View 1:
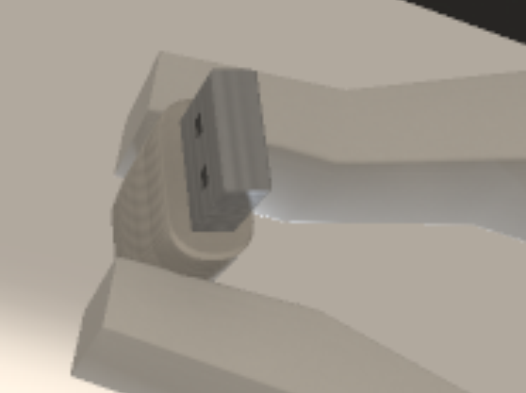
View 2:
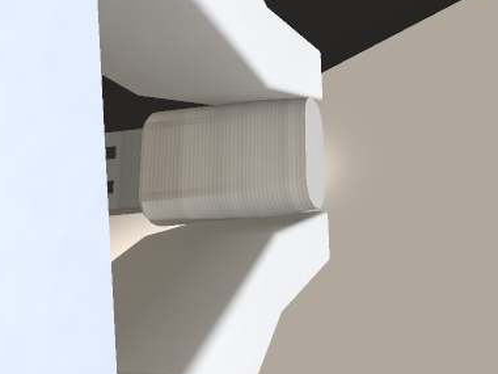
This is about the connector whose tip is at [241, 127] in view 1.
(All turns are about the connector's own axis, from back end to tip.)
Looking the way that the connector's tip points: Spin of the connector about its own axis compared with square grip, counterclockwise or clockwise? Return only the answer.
Clockwise

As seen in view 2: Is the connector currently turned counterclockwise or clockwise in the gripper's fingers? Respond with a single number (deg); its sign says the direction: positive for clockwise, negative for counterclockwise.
17

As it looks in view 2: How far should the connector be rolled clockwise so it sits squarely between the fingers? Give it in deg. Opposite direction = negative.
-17
